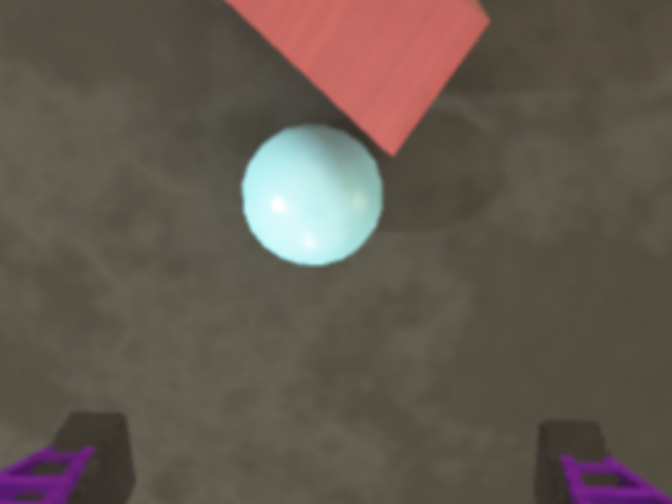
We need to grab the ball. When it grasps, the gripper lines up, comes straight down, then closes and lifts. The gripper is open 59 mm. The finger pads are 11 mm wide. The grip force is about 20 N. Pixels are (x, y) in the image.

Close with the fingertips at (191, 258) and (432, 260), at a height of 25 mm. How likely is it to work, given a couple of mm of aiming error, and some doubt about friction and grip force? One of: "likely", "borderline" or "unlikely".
borderline
